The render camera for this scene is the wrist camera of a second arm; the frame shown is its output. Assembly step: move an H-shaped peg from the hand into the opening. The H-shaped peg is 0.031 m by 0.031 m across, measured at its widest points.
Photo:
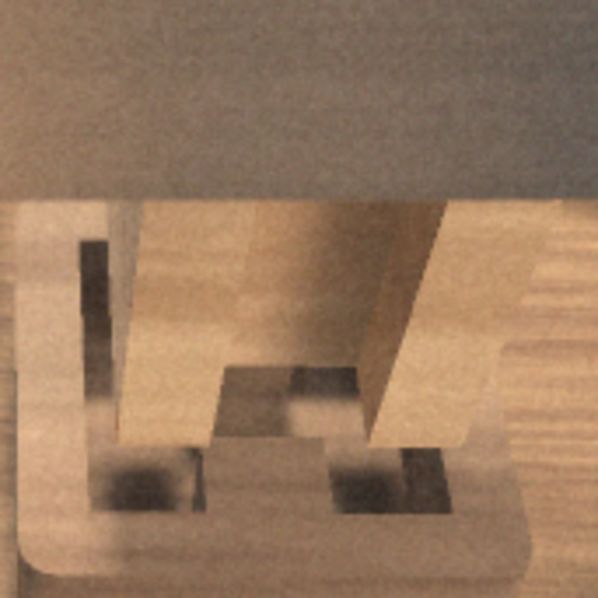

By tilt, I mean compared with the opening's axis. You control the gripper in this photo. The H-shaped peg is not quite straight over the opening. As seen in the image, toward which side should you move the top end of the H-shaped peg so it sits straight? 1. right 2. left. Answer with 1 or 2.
2
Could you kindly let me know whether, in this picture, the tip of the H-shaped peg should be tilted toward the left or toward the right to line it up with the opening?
The tip should be tilted toward the right.
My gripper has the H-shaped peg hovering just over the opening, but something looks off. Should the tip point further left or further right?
Further right.
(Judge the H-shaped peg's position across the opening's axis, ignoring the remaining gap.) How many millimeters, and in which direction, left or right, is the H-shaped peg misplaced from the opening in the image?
0.9 mm, right
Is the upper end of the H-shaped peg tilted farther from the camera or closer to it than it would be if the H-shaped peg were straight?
closer
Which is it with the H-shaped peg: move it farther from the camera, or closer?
Move it closer to the camera, 1.2 mm.
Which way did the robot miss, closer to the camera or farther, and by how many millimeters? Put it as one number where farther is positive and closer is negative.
+1.2 mm
